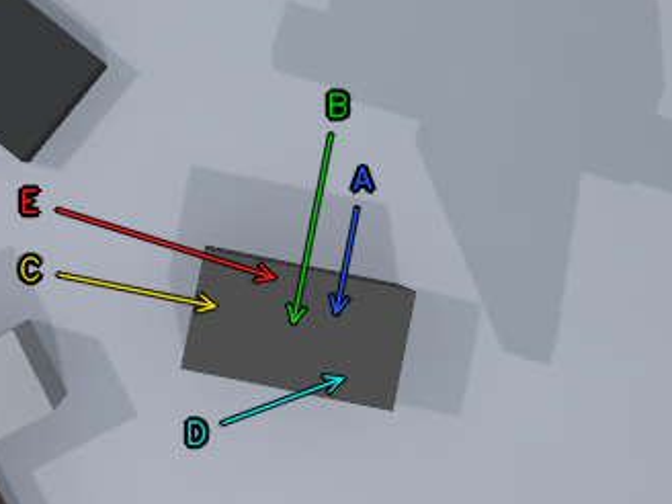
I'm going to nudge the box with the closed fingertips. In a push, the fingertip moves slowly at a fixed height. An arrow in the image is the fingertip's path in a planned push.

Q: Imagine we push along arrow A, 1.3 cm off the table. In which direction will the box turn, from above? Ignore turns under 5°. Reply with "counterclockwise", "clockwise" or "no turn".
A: clockwise
